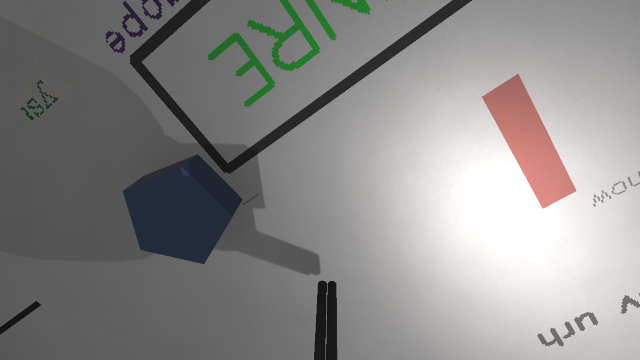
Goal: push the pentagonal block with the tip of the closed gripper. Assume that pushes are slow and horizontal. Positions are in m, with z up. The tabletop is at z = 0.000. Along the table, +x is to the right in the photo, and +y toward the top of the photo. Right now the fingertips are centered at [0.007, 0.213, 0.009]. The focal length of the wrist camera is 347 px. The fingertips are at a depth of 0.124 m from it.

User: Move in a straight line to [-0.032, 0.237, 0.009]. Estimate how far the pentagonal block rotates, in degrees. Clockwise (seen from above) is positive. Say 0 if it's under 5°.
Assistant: 0
